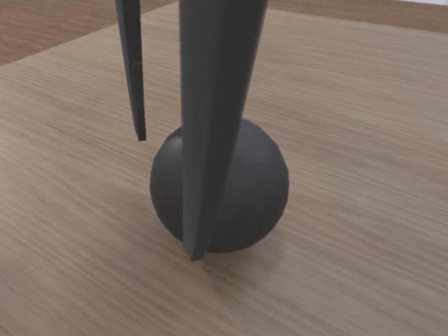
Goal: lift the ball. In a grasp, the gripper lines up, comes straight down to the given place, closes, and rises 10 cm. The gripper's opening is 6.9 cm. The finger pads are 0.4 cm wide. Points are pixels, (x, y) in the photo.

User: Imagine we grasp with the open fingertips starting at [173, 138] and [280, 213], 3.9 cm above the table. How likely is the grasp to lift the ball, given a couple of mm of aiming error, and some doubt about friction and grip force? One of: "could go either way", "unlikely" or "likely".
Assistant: likely
